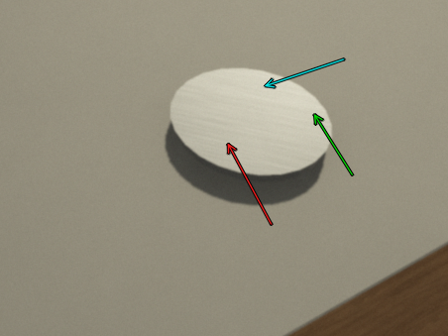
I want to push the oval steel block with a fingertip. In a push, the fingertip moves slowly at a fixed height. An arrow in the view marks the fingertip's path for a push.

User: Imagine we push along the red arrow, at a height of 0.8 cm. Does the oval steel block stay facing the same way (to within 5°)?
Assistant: No
